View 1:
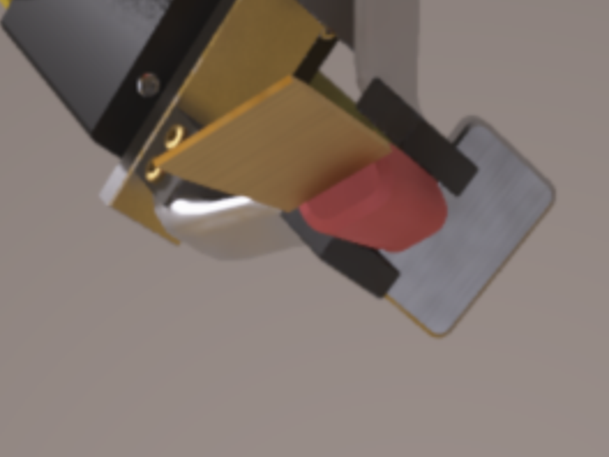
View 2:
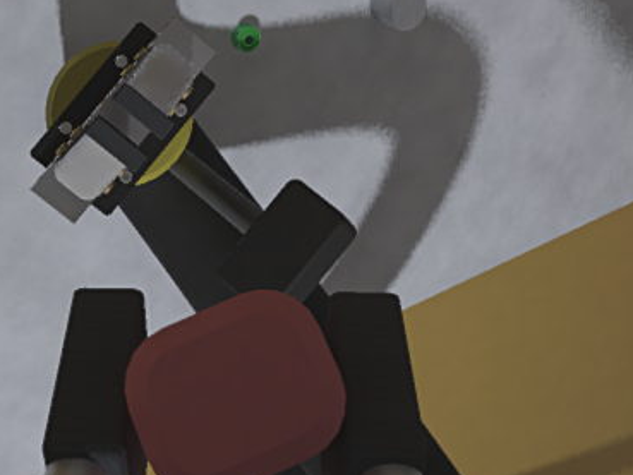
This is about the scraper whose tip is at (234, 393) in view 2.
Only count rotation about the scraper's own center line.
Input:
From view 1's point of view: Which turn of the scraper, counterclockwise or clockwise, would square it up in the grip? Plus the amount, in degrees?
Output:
Counterclockwise, 23.9°

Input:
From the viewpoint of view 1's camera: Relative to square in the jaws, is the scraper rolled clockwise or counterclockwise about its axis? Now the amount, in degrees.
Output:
Clockwise, 23.9°

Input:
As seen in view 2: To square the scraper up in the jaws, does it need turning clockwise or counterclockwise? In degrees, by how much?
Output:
Clockwise, 23.9°
